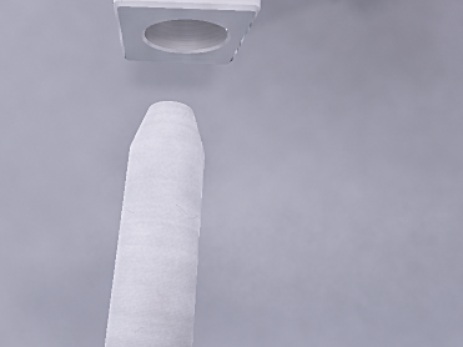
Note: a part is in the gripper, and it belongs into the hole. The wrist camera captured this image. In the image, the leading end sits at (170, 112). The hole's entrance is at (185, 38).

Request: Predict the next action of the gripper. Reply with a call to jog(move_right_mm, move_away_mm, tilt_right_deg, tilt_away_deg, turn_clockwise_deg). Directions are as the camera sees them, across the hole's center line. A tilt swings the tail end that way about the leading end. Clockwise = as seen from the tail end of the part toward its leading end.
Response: jog(3.9, -7.6, 2, 16, 0)
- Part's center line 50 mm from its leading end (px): (157, 254)
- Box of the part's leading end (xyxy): [148, 101, 193, 123]
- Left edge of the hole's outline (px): (144, 37)
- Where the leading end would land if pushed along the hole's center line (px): (173, 46)
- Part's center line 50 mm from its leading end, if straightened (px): (164, 256)
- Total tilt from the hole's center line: 16 degrees
